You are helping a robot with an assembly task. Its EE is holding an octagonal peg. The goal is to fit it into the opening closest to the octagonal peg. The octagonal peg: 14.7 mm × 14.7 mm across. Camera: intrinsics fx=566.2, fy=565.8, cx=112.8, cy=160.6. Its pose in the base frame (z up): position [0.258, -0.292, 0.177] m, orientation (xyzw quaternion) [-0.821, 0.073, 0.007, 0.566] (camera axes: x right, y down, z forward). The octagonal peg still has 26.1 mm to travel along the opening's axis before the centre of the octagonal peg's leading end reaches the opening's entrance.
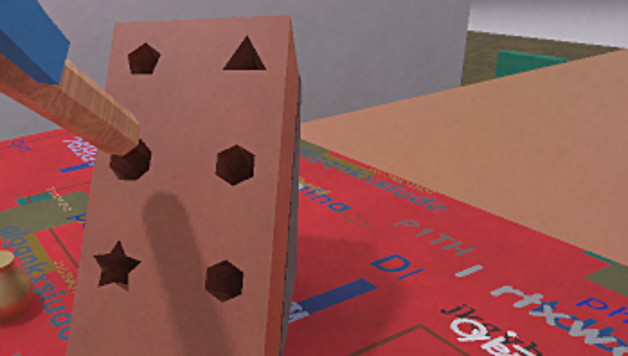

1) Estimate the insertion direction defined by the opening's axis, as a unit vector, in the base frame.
[0.38, 0.72, -0.58]
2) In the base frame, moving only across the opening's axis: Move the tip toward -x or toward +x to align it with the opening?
-x
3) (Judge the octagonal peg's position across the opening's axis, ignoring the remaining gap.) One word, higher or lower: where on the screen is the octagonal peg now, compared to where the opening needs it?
higher
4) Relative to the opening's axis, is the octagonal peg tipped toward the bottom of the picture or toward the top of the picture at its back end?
down
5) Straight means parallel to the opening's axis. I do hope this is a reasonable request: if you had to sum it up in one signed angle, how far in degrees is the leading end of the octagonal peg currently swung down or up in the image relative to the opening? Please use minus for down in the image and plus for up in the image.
+2.4°
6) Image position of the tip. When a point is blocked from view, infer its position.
[120, 134]
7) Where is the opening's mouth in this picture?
[130, 159]
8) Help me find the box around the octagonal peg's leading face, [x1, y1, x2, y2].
[101, 114, 139, 153]
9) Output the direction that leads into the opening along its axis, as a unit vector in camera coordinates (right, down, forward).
[0.35, 0.24, 0.91]
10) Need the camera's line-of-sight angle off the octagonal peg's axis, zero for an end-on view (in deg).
24.8°
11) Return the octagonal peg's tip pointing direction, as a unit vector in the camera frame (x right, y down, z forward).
[0.35, 0.20, 0.91]
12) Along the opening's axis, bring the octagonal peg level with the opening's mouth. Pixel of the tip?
[143, 153]
